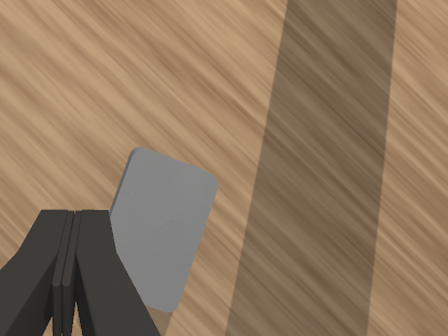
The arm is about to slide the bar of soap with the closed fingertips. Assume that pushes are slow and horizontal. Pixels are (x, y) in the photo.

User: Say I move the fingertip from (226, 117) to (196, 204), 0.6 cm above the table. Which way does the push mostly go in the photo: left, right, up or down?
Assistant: down

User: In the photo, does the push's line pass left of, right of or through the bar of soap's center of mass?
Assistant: Right of it

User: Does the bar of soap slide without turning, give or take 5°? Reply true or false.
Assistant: false
